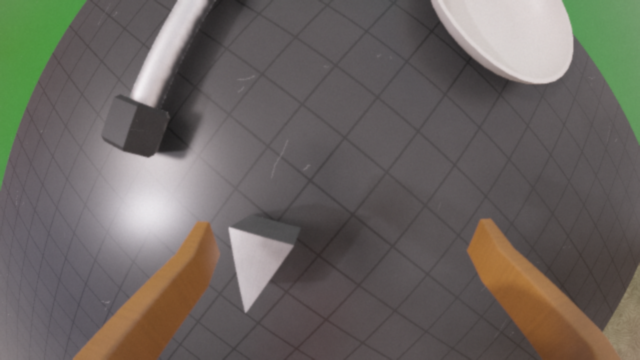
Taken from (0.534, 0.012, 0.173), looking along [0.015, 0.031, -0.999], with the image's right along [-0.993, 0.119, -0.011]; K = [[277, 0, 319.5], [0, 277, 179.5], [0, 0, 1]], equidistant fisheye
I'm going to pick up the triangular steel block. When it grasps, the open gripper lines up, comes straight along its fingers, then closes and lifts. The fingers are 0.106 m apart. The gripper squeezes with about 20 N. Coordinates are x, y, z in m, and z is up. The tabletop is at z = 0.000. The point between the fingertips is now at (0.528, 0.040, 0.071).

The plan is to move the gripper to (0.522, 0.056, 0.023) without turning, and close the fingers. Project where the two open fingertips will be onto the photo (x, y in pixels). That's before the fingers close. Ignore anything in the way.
(261, 246) and (441, 243)

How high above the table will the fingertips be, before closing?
0.023 m

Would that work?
No

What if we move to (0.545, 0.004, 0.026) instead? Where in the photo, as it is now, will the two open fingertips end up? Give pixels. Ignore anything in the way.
(208, 159) and (399, 159)

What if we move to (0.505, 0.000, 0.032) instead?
(274, 140) and (466, 143)

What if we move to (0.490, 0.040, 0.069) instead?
(308, 230) and (533, 220)
